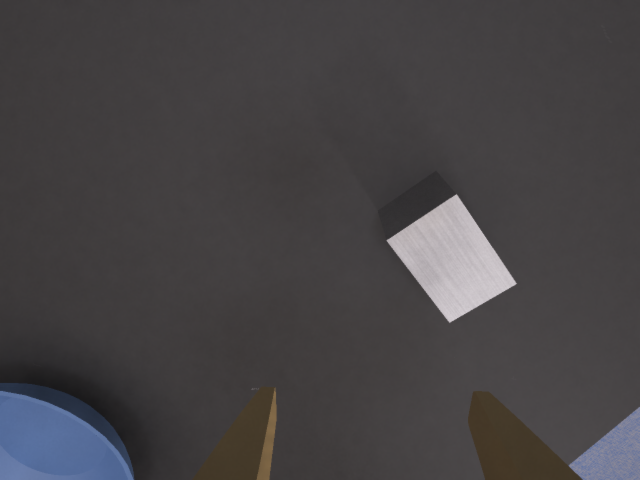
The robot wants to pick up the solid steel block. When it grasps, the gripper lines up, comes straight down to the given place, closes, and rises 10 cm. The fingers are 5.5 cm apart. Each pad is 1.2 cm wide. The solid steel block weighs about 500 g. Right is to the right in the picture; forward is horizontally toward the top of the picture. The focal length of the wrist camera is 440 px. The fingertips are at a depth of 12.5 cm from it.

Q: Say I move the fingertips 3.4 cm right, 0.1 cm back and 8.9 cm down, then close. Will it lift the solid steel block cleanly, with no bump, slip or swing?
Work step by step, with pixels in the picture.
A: Open fingertips: (369, 264) and (487, 266)
Their height above the table: 2.2 cm
Way in: a finger hits the solid steel block at (500, 271).
Answer: No

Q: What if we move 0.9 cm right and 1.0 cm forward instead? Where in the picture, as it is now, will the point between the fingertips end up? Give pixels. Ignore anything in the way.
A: (407, 375)

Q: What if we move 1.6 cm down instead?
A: (368, 365)

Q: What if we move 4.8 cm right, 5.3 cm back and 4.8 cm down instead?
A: (468, 416)

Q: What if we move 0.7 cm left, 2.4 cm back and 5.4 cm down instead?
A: (340, 351)

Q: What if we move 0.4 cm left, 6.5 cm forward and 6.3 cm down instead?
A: (353, 131)
